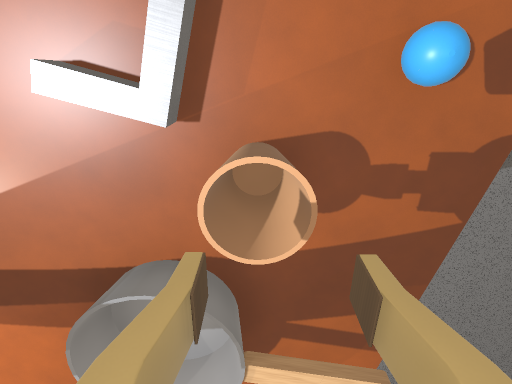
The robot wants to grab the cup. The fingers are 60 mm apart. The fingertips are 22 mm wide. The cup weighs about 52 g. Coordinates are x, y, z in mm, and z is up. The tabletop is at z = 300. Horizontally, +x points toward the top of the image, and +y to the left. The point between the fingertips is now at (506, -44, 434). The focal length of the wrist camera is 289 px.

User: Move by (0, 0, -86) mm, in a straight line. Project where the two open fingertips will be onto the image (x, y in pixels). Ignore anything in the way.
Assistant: (227, 194) and (314, 195)

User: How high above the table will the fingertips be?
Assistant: 48 mm

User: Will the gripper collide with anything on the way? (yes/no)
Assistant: yes
